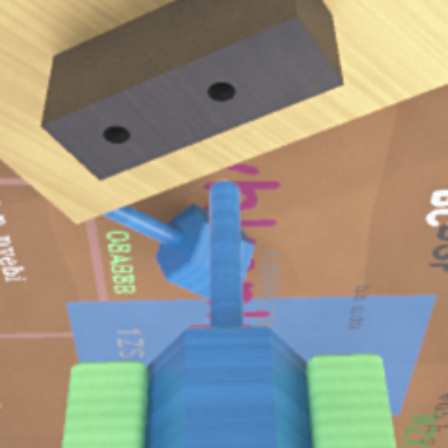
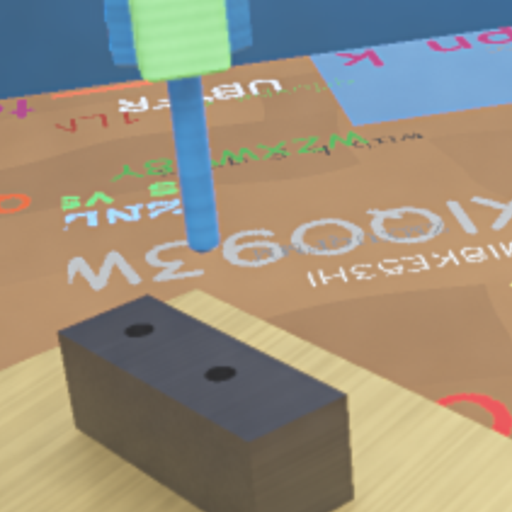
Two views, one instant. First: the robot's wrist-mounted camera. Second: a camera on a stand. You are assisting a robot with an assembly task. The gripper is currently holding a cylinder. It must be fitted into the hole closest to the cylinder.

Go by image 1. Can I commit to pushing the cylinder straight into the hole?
Yes. It's lined up and straight, so slide it straight in.

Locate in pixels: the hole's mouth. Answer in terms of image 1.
(221, 91)

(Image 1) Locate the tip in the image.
(224, 186)

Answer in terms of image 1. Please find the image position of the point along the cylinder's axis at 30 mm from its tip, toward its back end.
(227, 386)

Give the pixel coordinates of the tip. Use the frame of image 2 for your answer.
(204, 248)

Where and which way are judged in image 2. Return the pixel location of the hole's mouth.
(220, 373)

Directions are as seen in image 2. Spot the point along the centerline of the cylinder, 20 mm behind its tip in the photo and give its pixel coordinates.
(186, 100)

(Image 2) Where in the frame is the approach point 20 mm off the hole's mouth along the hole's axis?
(204, 241)

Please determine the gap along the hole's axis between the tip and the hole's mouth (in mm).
19.0 mm

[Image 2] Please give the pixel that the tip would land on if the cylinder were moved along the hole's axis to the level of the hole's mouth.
(219, 374)

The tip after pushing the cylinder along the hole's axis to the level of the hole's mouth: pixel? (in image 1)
(222, 92)
